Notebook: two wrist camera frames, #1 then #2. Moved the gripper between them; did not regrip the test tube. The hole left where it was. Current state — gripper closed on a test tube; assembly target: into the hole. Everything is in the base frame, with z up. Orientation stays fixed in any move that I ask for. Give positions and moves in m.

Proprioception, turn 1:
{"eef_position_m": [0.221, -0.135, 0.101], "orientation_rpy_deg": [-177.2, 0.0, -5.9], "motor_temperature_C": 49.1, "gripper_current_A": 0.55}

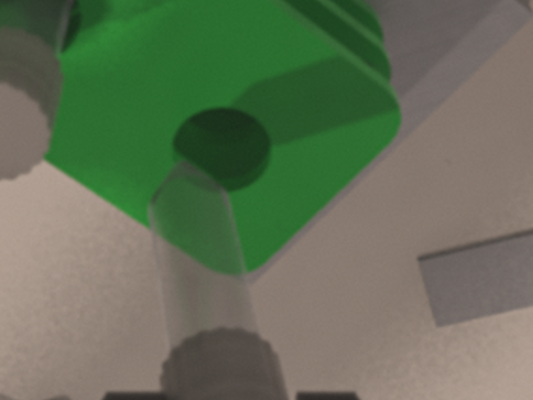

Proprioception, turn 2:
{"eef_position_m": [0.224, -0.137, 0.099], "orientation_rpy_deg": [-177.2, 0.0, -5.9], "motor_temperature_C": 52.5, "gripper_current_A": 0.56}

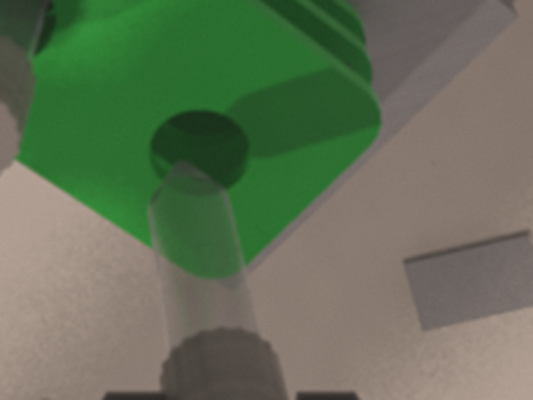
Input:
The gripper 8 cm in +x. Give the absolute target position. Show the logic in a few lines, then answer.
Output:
Now at [0.224, -0.137, 0.099]
Move by [0.080, 0.000, 0.000]
x: 0.224 + 0.080 = 0.304
y: -0.137 + 0.000 = -0.137
z: 0.099 + 0.000 = 0.099
So: [0.304, -0.137, 0.099]
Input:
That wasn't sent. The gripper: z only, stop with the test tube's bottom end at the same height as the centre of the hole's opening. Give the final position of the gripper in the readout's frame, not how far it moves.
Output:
[0.224, -0.137, 0.094]
